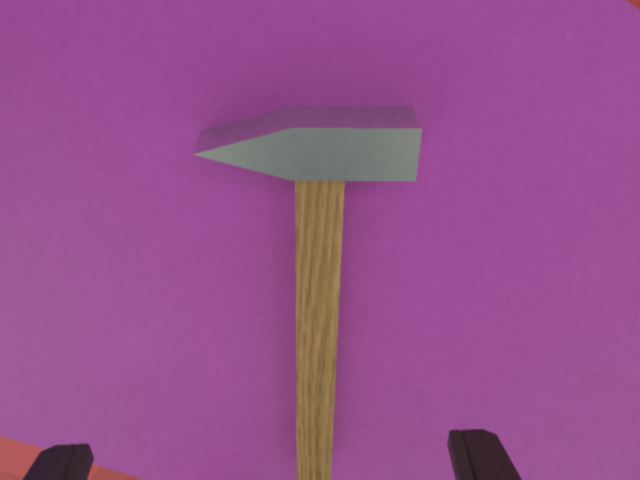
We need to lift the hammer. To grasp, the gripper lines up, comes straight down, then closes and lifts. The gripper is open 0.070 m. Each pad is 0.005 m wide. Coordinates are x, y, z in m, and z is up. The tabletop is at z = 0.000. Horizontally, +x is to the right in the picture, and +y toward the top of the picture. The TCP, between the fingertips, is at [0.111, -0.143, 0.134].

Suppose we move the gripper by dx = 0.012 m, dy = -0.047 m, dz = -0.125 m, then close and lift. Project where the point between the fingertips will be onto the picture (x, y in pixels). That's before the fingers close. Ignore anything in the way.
[317, 261]

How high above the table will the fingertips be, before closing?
0.009 m

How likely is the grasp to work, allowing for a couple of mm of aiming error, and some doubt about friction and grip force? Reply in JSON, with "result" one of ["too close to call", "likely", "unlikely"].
{"result": "likely"}
